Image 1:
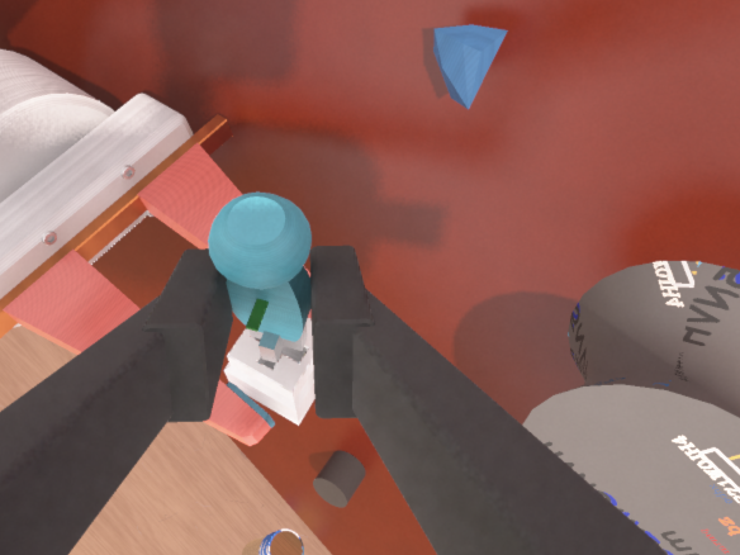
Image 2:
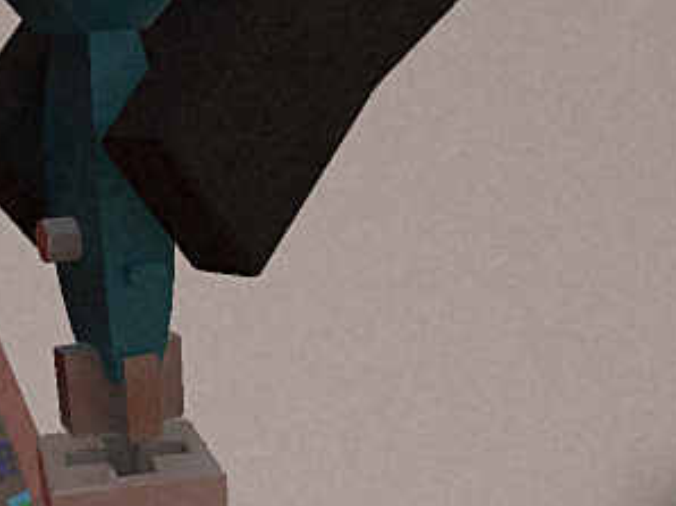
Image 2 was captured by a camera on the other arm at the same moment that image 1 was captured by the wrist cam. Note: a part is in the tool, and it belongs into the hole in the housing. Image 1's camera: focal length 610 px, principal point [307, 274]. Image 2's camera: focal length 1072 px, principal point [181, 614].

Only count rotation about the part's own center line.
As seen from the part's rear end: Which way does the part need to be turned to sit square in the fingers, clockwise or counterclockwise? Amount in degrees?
Counterclockwise, 19 degrees
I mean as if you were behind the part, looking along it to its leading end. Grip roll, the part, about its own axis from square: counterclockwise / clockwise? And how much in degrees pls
Clockwise, 19 degrees
